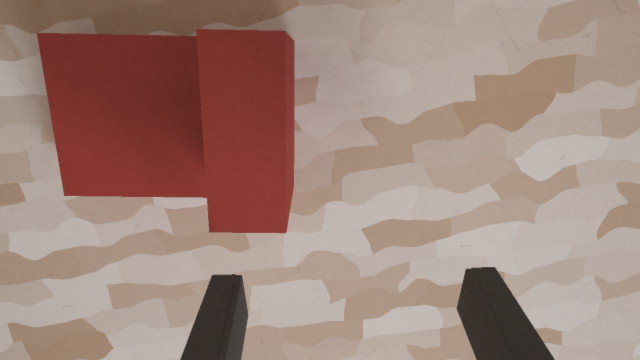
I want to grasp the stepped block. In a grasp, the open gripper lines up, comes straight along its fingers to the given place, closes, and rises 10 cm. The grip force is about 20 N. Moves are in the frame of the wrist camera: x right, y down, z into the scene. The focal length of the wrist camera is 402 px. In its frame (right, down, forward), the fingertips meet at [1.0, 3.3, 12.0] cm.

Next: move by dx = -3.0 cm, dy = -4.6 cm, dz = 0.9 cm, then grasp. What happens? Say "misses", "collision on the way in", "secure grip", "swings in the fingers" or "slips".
secure grip

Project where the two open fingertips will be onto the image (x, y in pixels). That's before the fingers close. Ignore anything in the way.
[154, 143] and [355, 137]

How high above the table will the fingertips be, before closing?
2.9 cm

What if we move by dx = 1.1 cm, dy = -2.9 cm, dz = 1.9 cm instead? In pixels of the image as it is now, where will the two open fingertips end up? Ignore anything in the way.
[287, 194] and [472, 189]

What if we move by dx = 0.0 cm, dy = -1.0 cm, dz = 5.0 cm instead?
[267, 236] and [419, 232]

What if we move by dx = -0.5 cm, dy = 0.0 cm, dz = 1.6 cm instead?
[239, 281] and [428, 275]

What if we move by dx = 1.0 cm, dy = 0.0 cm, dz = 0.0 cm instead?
[280, 294] and [495, 288]

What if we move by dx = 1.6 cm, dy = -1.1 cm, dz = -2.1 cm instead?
[297, 275] and [556, 268]
